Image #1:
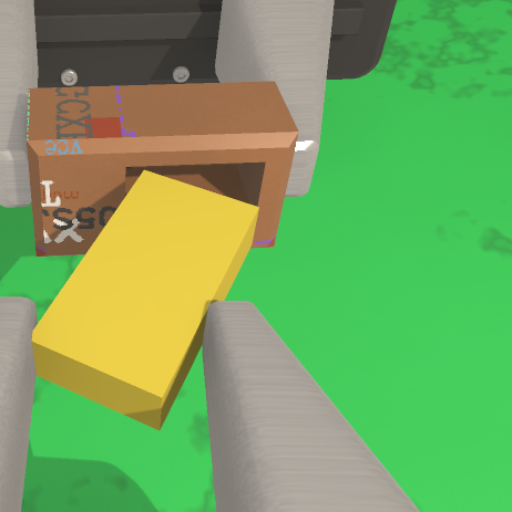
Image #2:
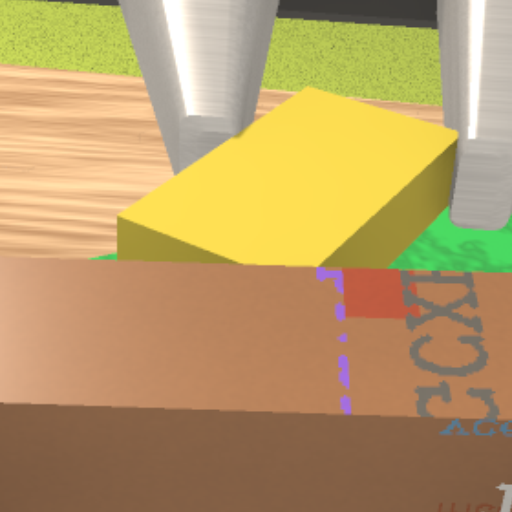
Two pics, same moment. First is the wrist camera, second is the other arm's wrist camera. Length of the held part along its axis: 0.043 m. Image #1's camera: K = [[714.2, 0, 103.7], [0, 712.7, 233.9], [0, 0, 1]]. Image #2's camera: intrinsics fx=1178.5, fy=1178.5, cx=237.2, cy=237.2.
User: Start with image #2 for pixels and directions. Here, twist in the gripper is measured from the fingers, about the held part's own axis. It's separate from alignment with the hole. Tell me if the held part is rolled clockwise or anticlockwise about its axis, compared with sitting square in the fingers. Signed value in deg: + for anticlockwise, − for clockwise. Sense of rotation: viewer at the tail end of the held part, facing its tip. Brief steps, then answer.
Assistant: Across its tip, its midline runs from (116, 255) to (293, 326)
Square in the fingers, that would run from (116, 256) to (293, 324)
So it's rolled about 1° anticlockwise
=> 1
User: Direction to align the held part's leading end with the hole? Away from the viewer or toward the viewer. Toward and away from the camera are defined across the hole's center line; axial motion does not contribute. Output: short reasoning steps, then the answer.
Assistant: Image #2: tip at (201, 289), hole at (196, 344)
Image #1: tip at (198, 207), hole at (192, 194)
Let g be the gap along the axis, d the offset away from image #2's camera, and s the offset to the right in image #2
s ≈ 0.0 mm
In image #2 it looks 5.9 mm out along the axis: 0.69 g - 0.73 d = 5.9
In image #1 it looks 2.6 mm out along the axis: 0.64 g + 0.75 d - 0.16 s = 2.6
Solving: g = 6.4 mm, d = -2.0 mm
=> Away
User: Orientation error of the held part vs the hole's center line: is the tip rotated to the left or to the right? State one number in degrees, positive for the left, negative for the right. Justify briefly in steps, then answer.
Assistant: Tip at (201, 289)
30 mm back along its center line: (333, 180)
If it were straight, that would be at (214, 136)
The difference has a component of 121.5 px to the right
At about 7.88 px/mm, that's 121.5 / 7.88 = 15.4 mm
Its tail end leans asin(15.4 / 30) = 31° that way, so its tip points to the left
=> 31
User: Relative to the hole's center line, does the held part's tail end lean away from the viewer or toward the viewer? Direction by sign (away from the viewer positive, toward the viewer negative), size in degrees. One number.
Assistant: 5
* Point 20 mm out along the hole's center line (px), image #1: (210, 263)
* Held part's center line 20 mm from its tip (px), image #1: (154, 281)
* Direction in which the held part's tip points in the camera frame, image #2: [-0.53, 0.42, -0.73]
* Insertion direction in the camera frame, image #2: [-0.03, 0.62, -0.79]
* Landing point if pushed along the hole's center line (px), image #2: (198, 330)
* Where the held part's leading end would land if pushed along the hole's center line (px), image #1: (192, 186)
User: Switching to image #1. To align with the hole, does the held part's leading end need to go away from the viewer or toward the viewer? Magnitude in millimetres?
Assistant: 1.9 mm away
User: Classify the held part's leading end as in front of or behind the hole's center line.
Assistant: In front
